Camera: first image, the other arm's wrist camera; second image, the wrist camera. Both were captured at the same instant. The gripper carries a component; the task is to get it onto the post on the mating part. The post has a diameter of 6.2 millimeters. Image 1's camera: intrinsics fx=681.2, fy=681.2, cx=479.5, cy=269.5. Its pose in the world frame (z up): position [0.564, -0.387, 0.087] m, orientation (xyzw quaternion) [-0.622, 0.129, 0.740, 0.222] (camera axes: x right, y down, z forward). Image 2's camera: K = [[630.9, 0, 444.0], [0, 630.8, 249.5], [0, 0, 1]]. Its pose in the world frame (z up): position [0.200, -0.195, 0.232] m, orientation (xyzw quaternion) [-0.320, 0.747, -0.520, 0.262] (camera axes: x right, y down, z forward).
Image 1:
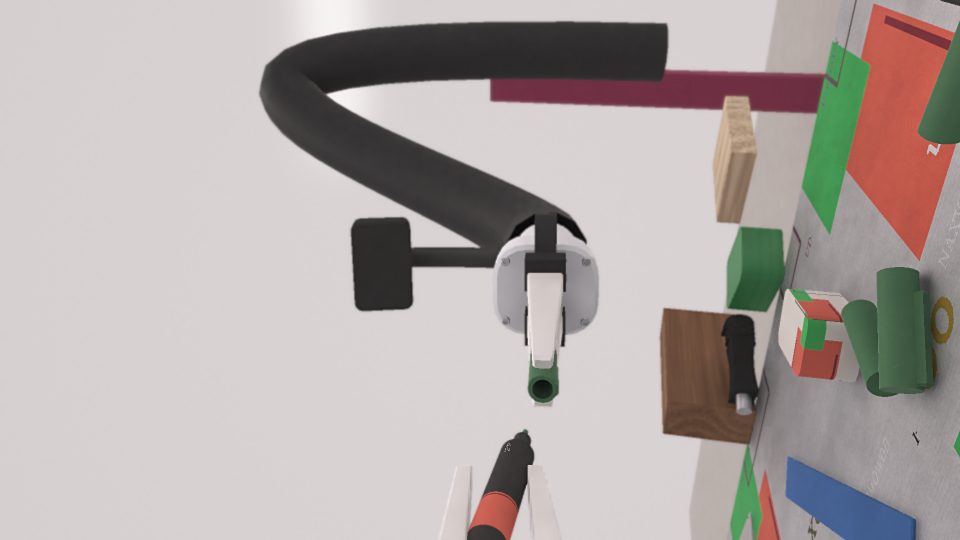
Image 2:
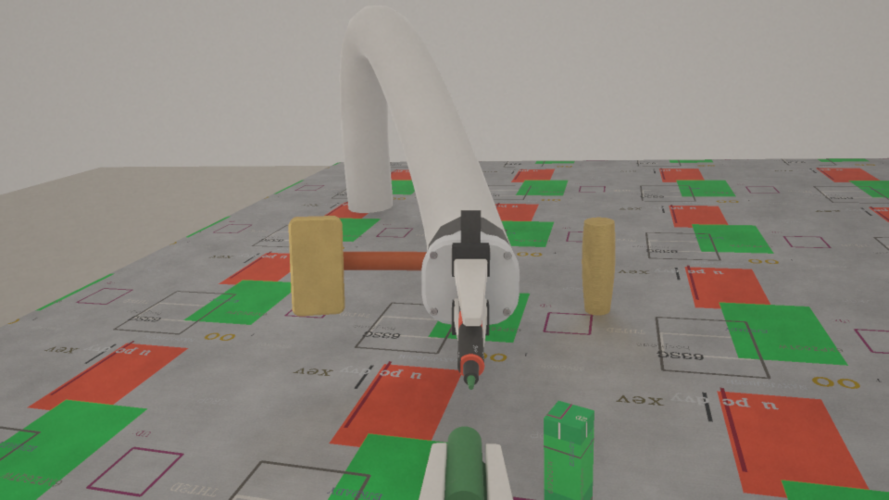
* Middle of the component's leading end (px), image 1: (542, 389)
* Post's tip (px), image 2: (471, 387)
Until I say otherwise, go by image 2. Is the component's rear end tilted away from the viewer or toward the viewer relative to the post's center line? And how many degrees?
7° toward
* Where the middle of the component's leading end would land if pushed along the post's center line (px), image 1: (530, 425)
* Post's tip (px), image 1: (525, 431)
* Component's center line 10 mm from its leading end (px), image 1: (542, 378)
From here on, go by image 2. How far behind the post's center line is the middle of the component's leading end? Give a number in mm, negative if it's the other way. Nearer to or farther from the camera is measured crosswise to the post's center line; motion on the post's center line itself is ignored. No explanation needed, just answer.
1.5
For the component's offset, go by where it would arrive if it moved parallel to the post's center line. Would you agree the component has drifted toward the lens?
No
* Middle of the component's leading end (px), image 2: (464, 441)
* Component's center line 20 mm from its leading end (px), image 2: (464, 477)
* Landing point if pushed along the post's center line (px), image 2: (464, 391)
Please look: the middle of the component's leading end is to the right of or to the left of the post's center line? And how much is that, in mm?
2.3 mm left
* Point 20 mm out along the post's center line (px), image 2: (471, 420)
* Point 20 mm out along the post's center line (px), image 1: (534, 405)
